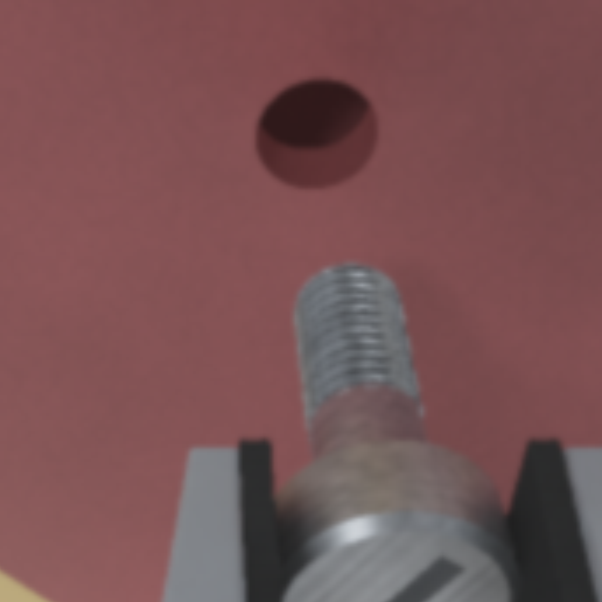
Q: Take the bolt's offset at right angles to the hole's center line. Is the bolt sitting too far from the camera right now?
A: Yes
